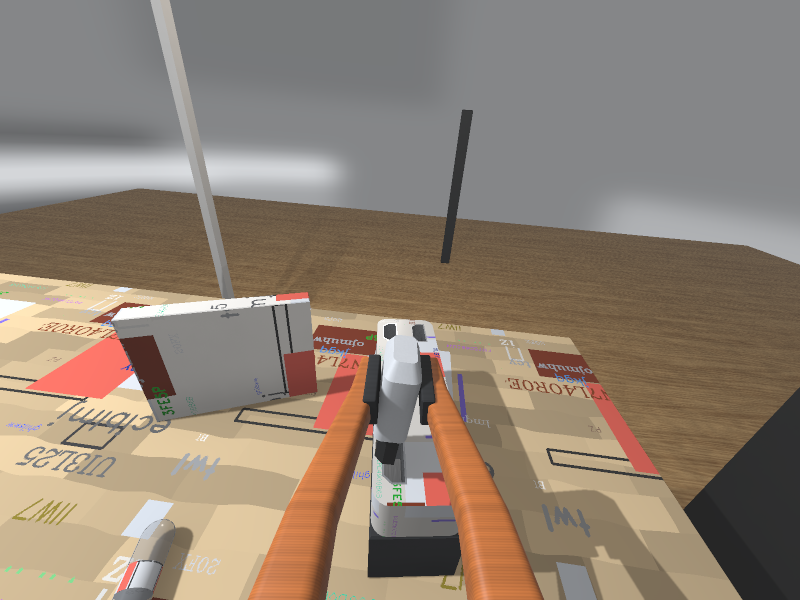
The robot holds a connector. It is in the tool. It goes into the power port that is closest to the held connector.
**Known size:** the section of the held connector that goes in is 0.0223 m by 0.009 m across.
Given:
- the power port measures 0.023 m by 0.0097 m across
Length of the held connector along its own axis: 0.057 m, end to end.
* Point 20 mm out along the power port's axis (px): x=396, y=432
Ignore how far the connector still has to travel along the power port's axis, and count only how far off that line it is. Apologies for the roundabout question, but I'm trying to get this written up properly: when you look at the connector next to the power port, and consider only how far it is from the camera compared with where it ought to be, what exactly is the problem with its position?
It's too far from the camera
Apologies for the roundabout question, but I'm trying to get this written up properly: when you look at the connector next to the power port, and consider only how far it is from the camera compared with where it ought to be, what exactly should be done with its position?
Move it closer to the camera
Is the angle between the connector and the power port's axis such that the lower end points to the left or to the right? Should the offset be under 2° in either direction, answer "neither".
Left
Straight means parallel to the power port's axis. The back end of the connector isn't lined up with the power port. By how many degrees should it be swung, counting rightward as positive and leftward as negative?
-6°
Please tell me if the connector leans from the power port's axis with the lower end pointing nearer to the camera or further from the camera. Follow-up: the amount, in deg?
Nearer, 1°
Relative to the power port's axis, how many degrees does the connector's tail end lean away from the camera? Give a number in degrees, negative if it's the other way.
1
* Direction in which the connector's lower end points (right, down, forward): [-0.17, 0.87, 0.46]
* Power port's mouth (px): x=393, y=459
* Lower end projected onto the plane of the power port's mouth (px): x=384, y=456
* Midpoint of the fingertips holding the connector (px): x=399, y=365
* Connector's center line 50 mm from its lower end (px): x=402, y=361
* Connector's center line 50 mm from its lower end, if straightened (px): x=390, y=361
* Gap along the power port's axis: 11.0 mm
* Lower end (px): x=385, y=442
